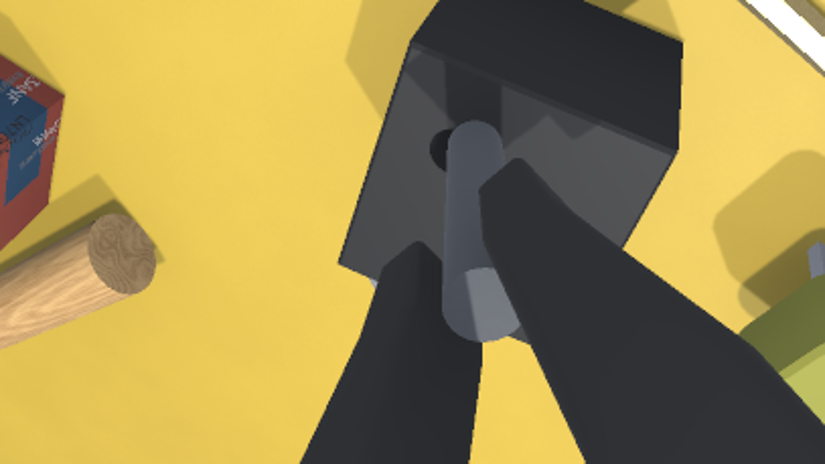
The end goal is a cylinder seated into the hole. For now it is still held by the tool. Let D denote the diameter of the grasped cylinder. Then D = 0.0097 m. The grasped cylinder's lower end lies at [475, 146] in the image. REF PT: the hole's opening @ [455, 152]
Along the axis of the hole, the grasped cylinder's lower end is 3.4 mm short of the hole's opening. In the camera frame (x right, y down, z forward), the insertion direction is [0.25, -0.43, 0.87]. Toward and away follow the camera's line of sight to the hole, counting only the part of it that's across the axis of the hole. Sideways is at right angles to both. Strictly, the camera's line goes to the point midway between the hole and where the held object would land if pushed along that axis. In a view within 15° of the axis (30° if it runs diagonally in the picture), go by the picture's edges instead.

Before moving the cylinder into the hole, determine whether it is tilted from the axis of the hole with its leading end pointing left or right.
Left
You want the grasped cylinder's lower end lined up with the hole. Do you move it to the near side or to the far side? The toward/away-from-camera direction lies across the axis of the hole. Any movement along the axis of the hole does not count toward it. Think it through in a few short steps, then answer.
Leading end at [475, 146], hole at [455, 152]
Gap along the axis ≈ 3.4 mm
Pushed straight in, it lands at [479, 137]
Its miss has a component of 23.7 px to the near side
Scale that way ≈ 4.55 px/mm
Offset = 23.7 / 4.55 = 5.2 mm
Answer: Far side
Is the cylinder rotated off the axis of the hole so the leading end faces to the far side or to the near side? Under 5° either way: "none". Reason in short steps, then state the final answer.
Leading end at [475, 146]
50 mm back along its center line: [482, 272]
If it were straight, that would be at [386, 342]
The difference has a component of 86.8 px to the near side
At about 5.53 px/mm, that's 86.8 / 5.53 = 15.7 mm
Its rear end leans asin(15.7 / 50) = 18° that way, so its leading end points to the far side
Answer: Far side
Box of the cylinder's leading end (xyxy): [447, 120, 502, 172]
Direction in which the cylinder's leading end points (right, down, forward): [0.00, -0.21, 0.98]
